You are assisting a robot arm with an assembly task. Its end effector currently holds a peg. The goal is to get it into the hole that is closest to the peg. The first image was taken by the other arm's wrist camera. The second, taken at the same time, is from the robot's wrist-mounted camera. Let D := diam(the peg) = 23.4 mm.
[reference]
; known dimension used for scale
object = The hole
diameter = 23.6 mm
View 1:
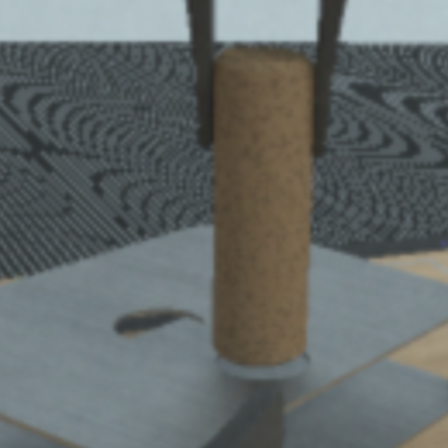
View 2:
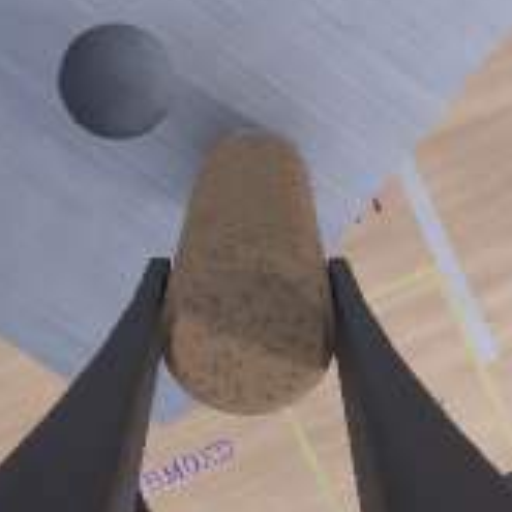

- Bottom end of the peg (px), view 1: (260, 351)
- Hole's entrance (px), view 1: (263, 360)
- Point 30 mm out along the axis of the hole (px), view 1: (266, 250)
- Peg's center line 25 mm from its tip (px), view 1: (261, 260)
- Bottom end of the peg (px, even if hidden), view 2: (252, 187)
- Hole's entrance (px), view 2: (257, 184)
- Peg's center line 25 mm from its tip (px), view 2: (251, 222)
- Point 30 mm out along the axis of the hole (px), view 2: (258, 226)
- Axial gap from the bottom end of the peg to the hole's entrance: 2.4 mm
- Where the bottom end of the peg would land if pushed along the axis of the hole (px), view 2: (252, 184)
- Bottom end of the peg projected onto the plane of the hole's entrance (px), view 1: (259, 360)
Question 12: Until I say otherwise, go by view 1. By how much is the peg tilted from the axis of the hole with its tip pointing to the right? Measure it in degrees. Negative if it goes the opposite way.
1
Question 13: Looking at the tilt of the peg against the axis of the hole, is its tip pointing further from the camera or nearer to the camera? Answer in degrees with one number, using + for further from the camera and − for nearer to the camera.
0
